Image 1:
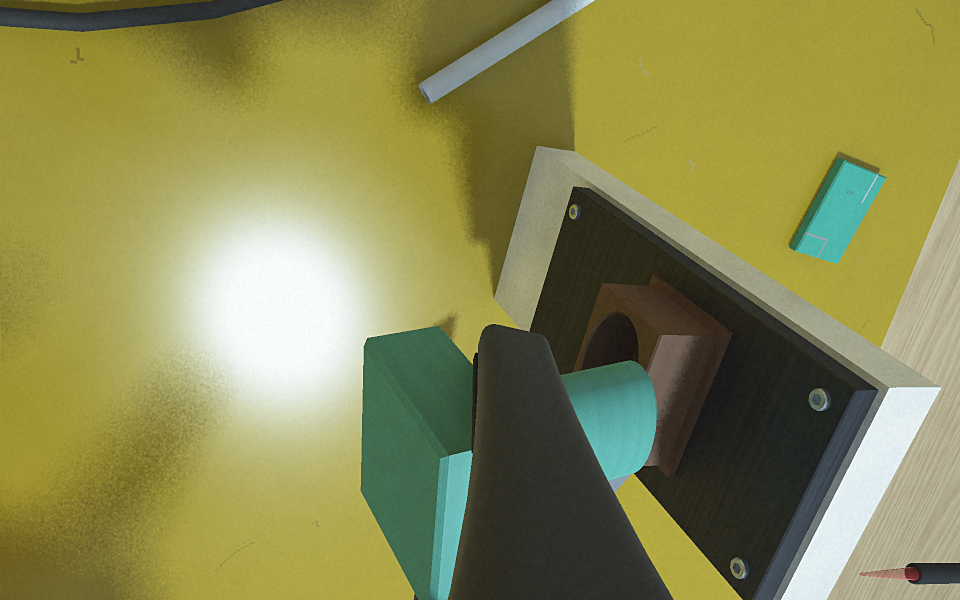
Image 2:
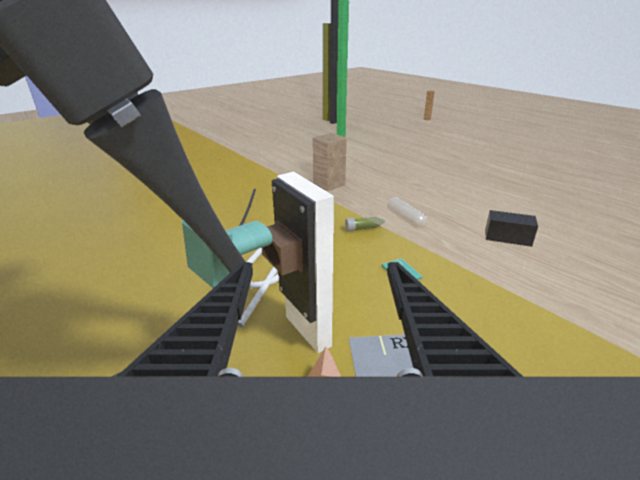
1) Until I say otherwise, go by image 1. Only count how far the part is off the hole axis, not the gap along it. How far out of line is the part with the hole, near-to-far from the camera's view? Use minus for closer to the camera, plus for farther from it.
-15.0 mm
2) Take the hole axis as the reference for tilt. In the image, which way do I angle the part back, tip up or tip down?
Tip down
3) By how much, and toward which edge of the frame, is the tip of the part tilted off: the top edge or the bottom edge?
11° toward the top edge
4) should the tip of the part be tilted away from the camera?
yes
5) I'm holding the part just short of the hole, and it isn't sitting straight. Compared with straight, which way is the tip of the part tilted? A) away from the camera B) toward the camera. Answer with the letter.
B
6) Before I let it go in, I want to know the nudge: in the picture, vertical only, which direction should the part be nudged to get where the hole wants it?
Up
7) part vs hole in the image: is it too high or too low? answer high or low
low
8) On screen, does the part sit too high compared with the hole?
No
